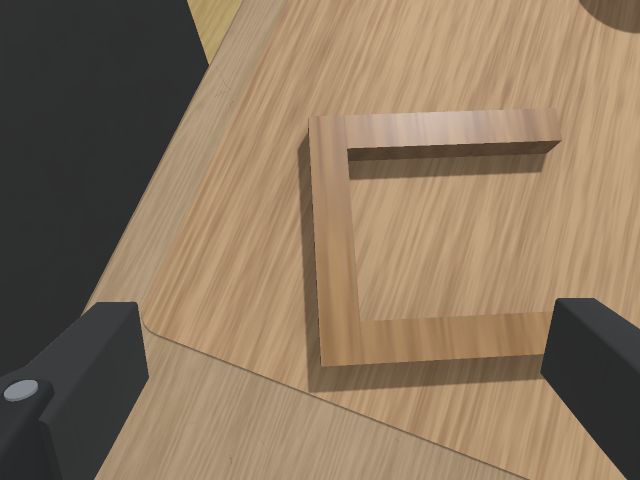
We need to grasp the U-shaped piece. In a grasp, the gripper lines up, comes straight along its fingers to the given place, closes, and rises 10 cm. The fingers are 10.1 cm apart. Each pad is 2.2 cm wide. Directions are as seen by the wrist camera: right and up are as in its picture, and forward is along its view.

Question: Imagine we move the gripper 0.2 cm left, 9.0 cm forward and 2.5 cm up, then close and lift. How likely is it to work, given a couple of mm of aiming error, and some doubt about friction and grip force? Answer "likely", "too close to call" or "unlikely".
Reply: unlikely

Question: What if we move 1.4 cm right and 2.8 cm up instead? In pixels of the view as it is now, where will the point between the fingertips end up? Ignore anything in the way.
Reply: (404, 228)

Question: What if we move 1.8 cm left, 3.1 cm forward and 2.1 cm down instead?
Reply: (285, 384)

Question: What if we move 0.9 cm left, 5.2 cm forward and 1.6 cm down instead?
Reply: (313, 352)

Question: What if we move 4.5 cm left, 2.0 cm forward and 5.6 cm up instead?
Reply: (192, 135)

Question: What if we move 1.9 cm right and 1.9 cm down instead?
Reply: (426, 414)

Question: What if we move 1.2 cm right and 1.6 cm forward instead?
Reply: (386, 326)

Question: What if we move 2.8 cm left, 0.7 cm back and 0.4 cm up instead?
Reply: (232, 327)

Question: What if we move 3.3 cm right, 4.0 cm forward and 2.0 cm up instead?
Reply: (436, 254)
